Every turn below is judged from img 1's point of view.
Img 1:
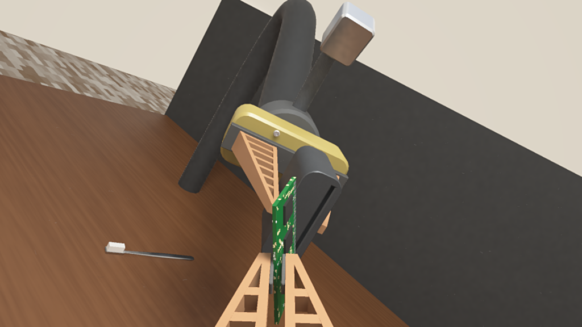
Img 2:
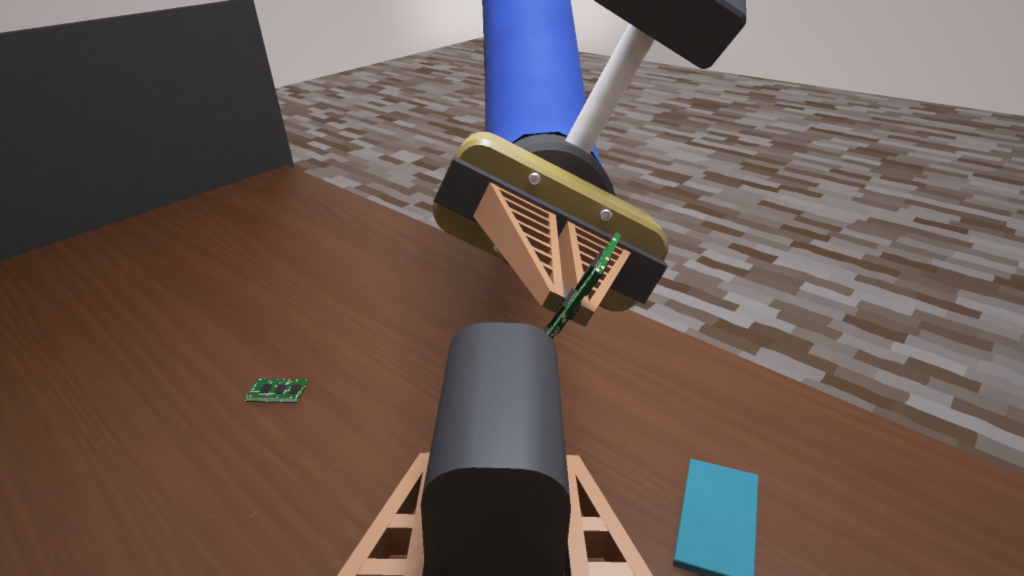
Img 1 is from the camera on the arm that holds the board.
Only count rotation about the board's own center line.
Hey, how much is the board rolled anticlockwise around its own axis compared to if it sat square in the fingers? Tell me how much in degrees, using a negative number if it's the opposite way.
2.8
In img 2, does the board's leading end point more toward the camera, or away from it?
toward
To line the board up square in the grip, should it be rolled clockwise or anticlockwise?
clockwise
